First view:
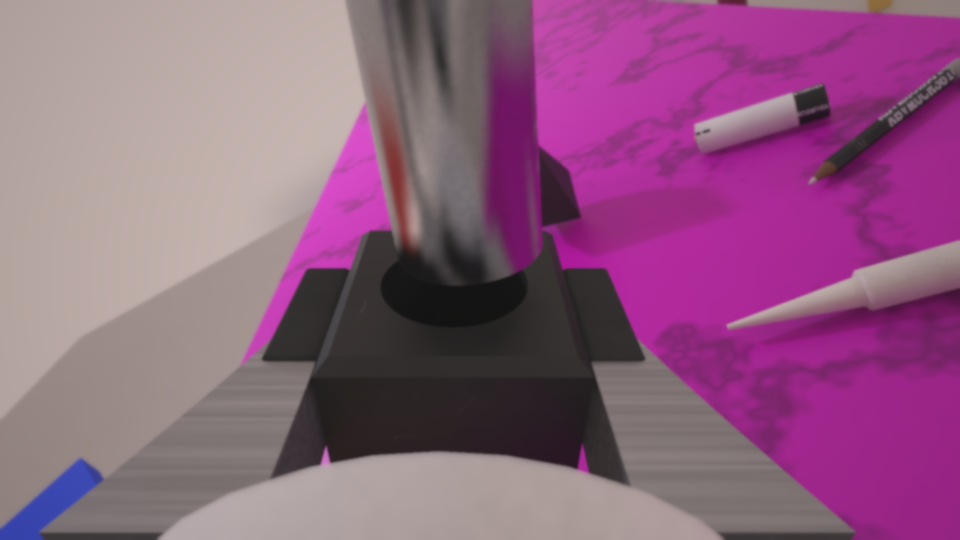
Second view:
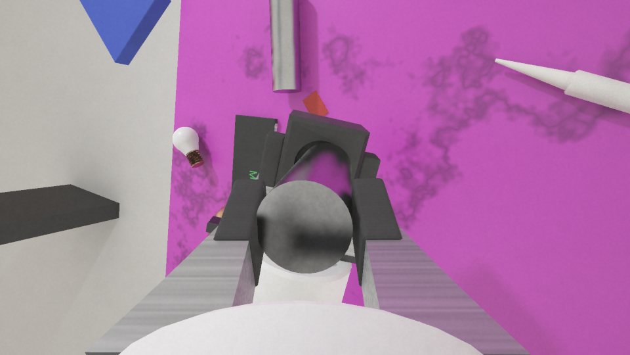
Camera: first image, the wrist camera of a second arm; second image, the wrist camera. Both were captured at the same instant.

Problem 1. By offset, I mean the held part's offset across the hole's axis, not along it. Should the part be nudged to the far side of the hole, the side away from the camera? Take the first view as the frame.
No
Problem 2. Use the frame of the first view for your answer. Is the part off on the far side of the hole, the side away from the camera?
Yes
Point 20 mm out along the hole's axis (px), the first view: (452, 172)
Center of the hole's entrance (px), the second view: (319, 166)
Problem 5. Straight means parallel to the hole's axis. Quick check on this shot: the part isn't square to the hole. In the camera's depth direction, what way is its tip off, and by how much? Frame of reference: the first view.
Toward the camera, 2°
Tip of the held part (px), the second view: (325, 168)
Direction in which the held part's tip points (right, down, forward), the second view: [0.12, -0.22, 0.97]
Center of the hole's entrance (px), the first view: (454, 281)
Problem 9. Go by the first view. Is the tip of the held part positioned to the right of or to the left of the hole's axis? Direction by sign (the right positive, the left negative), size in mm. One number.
+2.6
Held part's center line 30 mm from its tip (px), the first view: (446, 57)
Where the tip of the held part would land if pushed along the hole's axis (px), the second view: (325, 165)
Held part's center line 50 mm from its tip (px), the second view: (315, 196)
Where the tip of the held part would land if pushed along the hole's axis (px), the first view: (469, 278)
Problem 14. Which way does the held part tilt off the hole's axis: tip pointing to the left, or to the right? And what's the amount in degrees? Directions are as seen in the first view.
Right, 6°
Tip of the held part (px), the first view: (469, 246)
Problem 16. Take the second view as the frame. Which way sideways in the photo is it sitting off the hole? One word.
right
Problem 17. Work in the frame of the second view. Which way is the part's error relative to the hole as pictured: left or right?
Right
